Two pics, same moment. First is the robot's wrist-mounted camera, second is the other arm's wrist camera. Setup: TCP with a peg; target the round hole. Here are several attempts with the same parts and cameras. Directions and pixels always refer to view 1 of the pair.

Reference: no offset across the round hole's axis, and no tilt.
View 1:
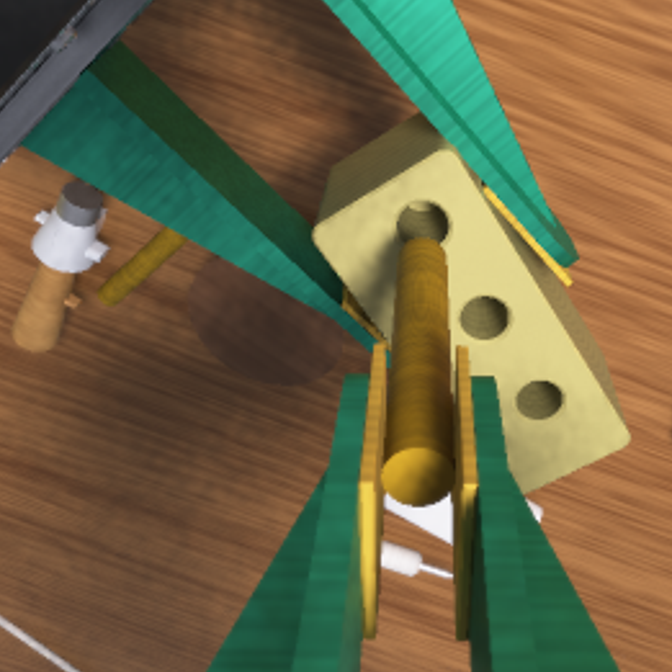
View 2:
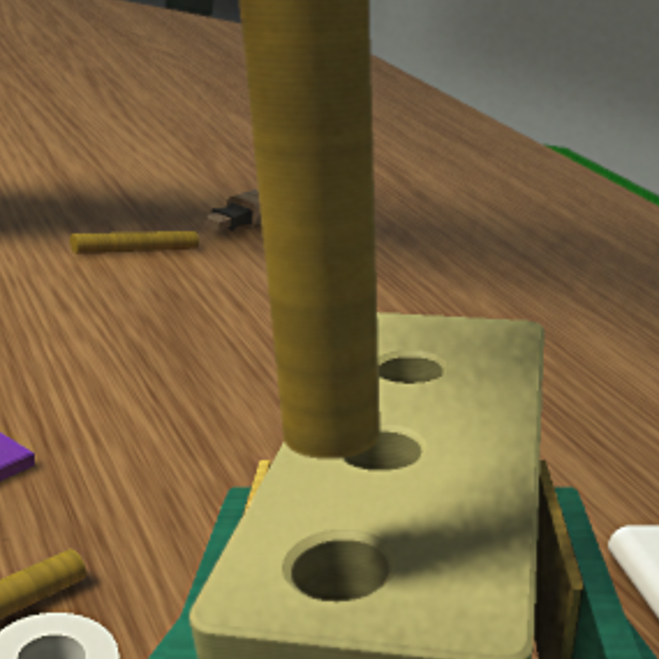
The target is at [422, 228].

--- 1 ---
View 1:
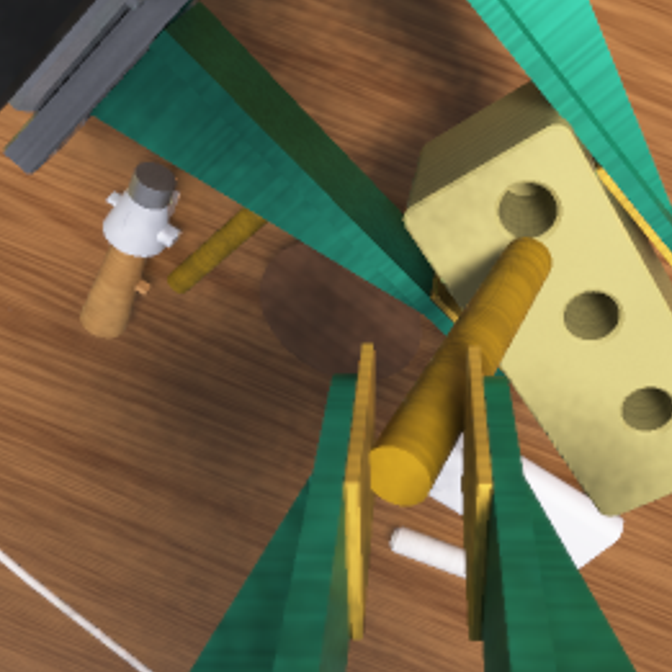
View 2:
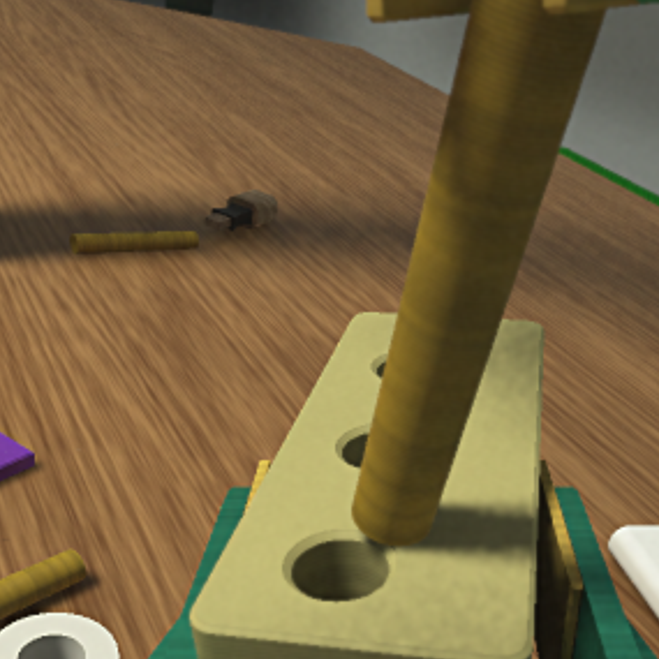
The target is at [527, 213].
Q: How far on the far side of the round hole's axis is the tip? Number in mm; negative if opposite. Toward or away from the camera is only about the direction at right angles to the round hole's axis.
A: 7.8

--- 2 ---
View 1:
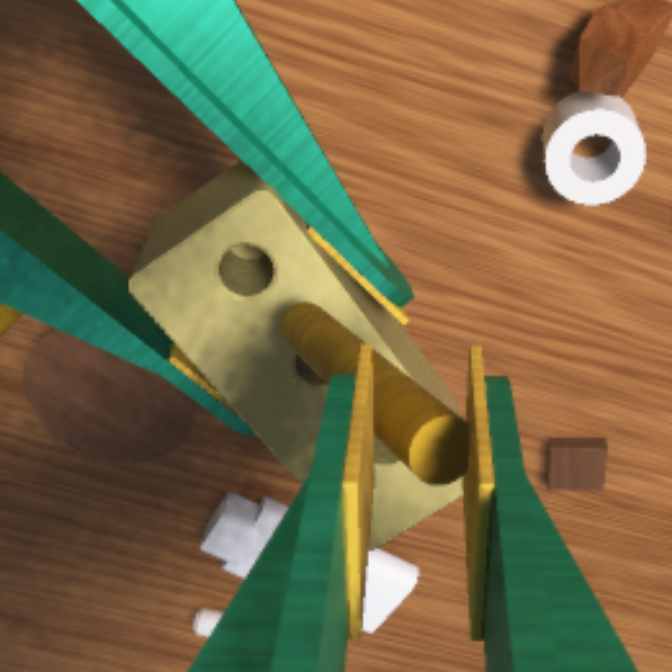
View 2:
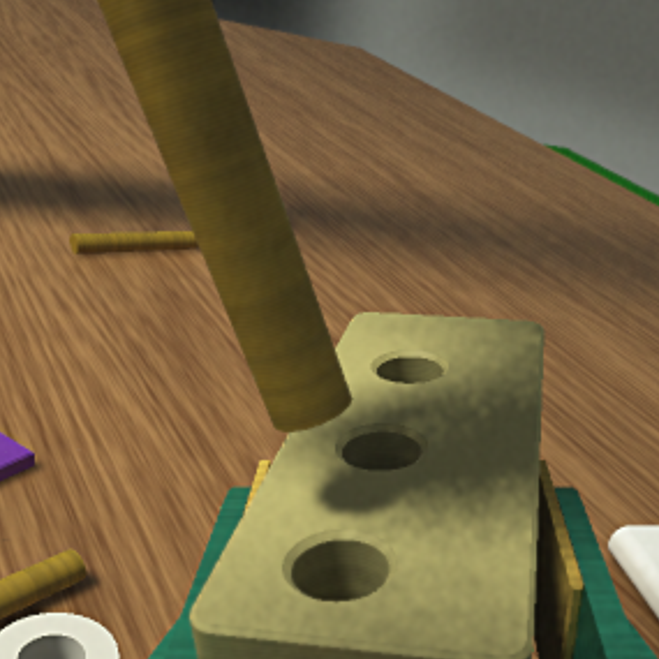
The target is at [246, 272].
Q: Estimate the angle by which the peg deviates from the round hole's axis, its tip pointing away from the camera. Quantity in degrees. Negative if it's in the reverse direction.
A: 9
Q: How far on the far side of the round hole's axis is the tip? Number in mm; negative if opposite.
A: 5.4

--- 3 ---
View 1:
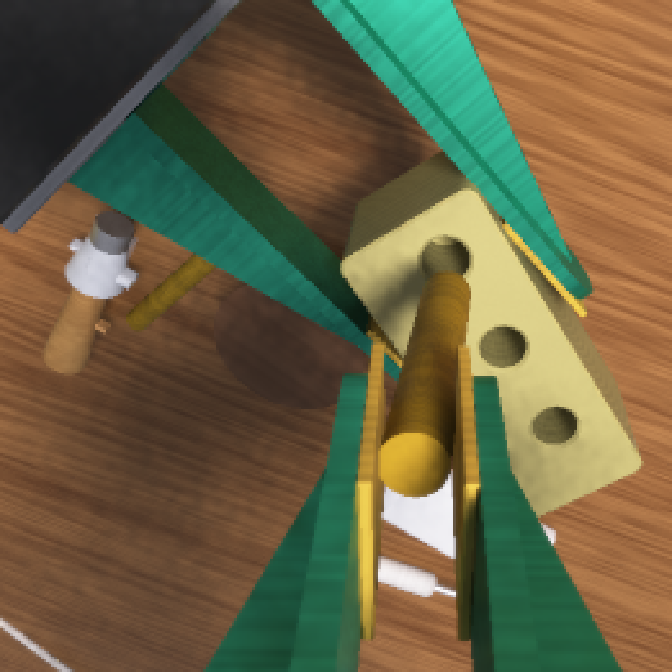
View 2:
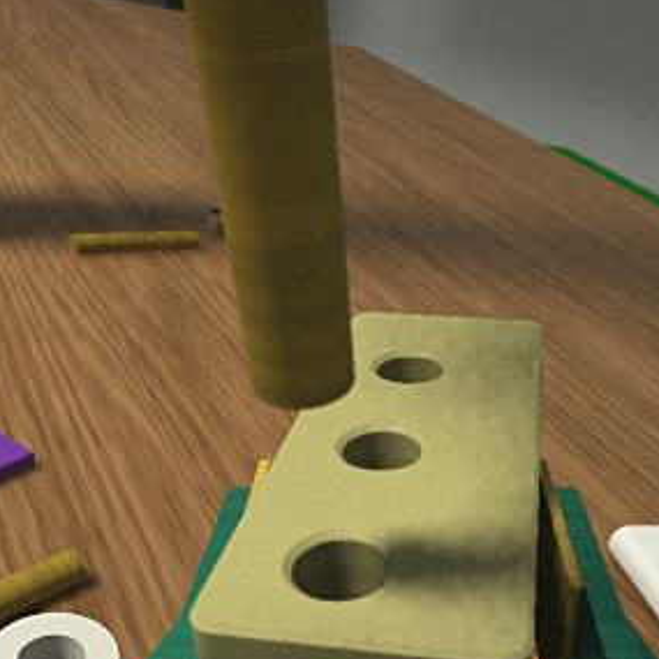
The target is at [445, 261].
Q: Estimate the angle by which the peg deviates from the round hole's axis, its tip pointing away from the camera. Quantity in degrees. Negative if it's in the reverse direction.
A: 6
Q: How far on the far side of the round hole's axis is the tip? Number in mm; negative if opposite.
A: -2.5

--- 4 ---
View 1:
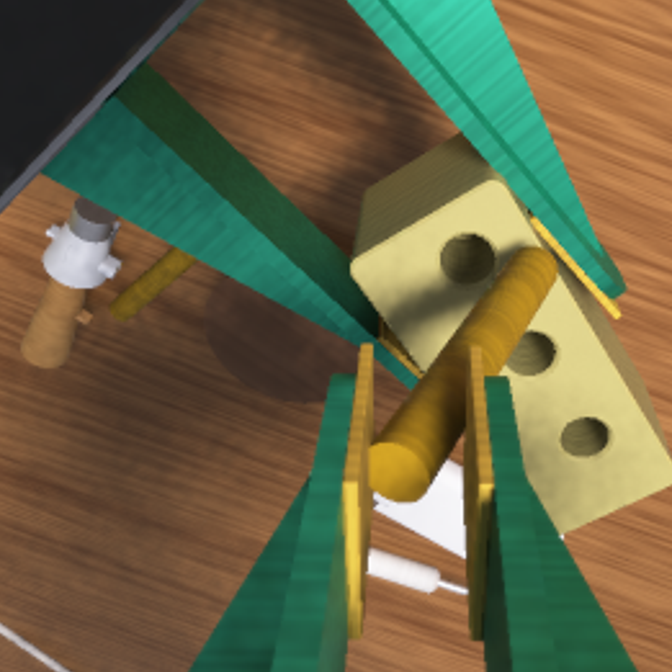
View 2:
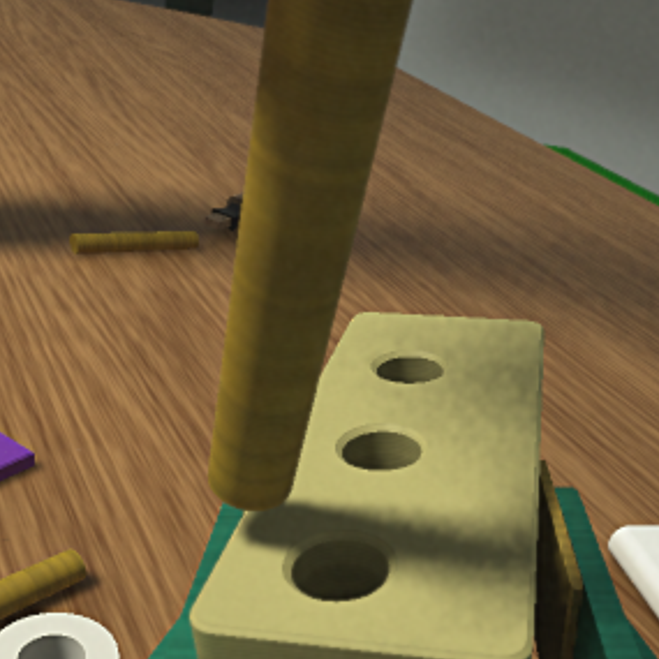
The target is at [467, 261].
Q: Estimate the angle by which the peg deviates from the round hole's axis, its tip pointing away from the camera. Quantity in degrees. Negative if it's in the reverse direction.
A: 5

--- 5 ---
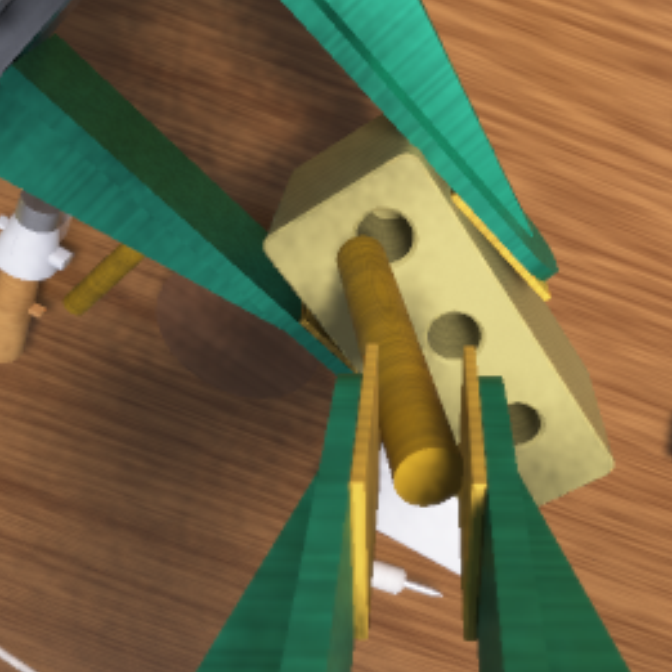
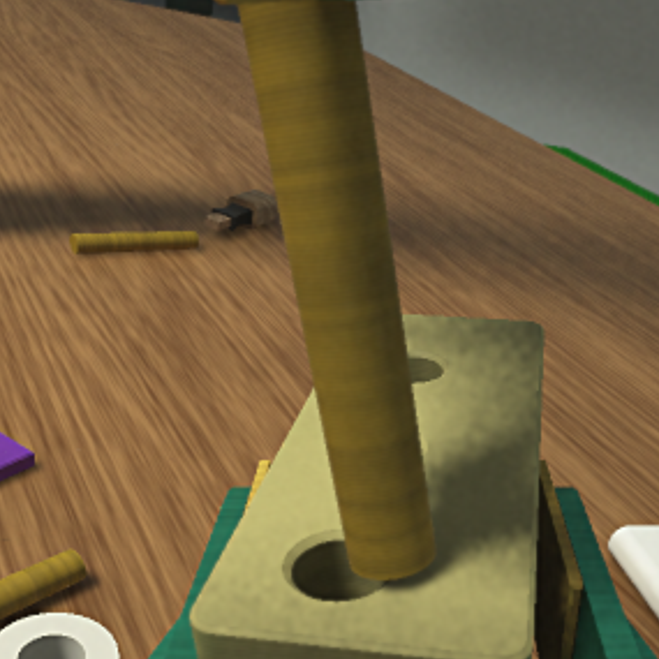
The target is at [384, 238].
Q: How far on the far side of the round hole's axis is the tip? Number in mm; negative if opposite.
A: 3.8
